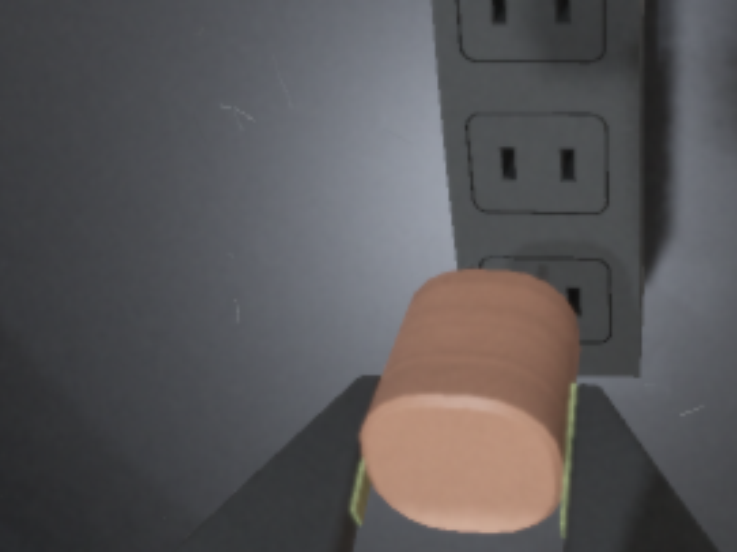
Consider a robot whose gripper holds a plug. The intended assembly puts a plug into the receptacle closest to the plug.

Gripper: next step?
It's lined up and straight, so slide it straight in.
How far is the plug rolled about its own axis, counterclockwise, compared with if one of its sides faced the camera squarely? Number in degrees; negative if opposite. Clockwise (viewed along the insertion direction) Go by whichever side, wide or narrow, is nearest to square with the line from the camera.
+16
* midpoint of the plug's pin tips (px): (508,278)
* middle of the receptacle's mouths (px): (537,164)
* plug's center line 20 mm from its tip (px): (490,349)
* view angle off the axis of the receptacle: 28°
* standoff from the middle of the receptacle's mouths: 42.6 mm
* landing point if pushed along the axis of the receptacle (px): (537,166)
